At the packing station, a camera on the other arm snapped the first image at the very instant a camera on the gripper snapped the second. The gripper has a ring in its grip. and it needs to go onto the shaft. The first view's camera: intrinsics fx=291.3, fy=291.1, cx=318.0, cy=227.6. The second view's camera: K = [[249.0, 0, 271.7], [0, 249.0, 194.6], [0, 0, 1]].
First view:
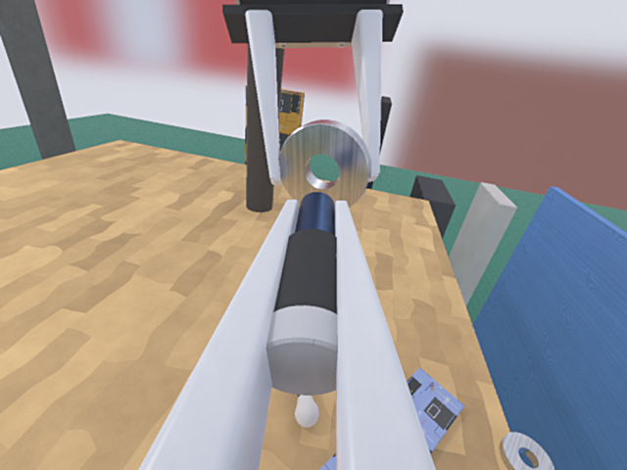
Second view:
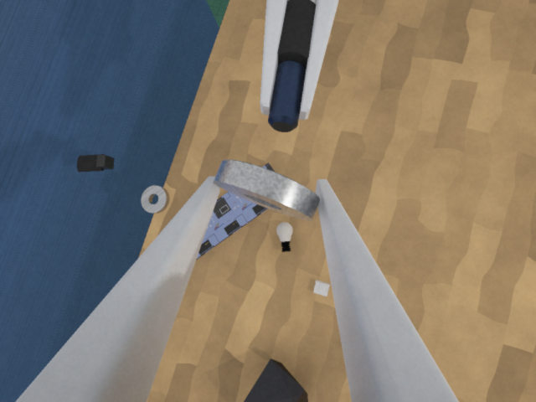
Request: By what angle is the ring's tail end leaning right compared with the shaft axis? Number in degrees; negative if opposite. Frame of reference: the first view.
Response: +12

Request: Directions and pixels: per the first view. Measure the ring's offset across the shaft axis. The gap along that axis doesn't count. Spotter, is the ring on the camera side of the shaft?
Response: Yes

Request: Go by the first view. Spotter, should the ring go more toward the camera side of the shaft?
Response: No

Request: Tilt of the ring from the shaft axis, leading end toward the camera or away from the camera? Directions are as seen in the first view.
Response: toward

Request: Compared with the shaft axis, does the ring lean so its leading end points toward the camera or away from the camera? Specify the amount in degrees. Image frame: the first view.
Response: 2° toward
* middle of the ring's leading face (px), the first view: (322, 172)
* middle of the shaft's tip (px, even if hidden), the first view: (317, 204)
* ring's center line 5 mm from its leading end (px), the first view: (324, 168)
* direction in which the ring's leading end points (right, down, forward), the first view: [-0.25, 0.51, -0.82]
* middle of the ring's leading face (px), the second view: (270, 182)
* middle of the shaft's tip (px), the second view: (282, 127)
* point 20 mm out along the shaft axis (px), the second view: (275, 169)
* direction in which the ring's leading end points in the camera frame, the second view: [0.36, -0.92, 0.13]
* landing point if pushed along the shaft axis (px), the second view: (280, 124)
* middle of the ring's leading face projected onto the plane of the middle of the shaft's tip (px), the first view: (319, 200)

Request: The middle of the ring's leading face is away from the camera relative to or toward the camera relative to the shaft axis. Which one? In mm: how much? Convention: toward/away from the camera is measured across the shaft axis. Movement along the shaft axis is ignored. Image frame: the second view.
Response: 2.1 mm toward
